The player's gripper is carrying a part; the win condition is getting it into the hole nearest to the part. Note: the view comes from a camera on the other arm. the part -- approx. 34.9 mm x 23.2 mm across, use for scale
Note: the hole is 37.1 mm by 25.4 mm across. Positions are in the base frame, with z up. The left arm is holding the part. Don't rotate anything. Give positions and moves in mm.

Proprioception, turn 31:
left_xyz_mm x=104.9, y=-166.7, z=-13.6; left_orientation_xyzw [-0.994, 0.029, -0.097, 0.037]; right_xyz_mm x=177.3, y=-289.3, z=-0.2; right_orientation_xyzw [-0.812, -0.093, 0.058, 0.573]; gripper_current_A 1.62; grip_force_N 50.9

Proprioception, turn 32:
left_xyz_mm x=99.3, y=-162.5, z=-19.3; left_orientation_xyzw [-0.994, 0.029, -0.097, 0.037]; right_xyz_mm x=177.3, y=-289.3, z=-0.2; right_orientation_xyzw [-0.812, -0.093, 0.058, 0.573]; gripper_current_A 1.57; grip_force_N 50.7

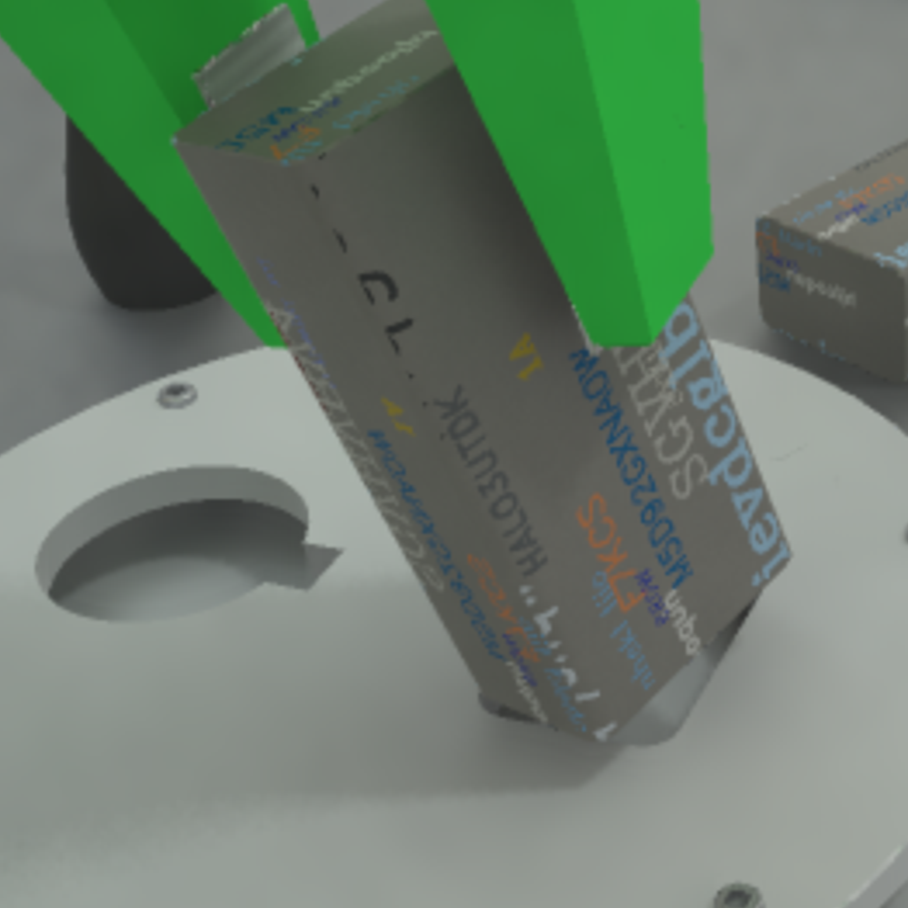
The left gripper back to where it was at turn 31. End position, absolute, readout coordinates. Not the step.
x=104.9, y=-166.7, z=-13.6
